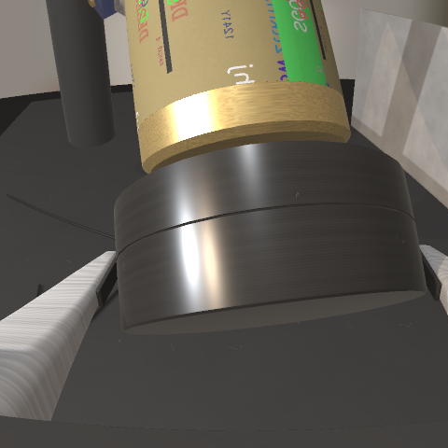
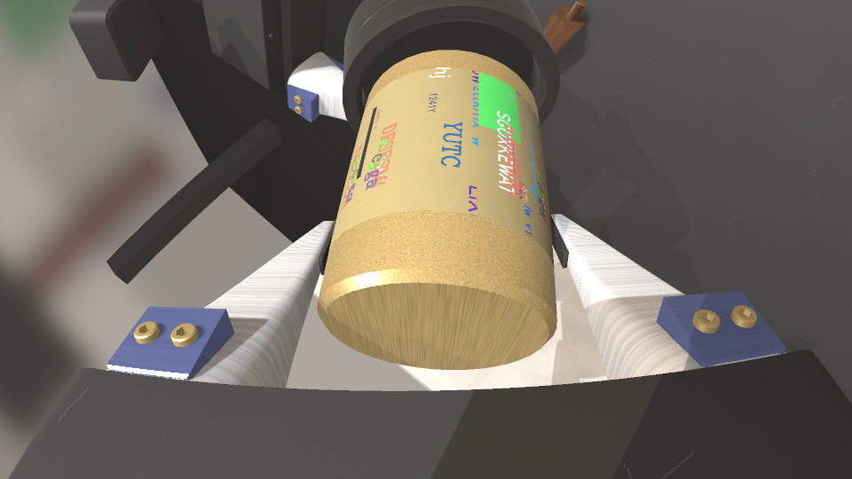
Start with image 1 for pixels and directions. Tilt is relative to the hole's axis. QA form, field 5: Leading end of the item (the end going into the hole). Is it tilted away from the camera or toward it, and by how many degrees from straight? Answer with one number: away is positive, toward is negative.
11°
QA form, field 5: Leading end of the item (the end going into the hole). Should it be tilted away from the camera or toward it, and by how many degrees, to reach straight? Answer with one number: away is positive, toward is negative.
-11°
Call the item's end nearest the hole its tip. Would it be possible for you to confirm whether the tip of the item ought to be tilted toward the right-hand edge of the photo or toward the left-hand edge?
It ought to be tilted toward the left-hand edge.
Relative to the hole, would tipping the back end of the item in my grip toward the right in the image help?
Yes
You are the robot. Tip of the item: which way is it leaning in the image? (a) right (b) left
a
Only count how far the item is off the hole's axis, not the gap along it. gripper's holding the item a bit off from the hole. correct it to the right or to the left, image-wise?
to the right
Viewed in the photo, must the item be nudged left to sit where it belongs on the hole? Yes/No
No
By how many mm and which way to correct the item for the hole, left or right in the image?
1.8 mm right
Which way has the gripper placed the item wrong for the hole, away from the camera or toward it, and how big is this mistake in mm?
Toward the camera, 2.8 mm.
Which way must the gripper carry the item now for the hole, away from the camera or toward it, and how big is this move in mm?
Away from the camera, 2.8 mm.
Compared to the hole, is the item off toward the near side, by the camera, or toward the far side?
Toward the near side, 2.8 mm.
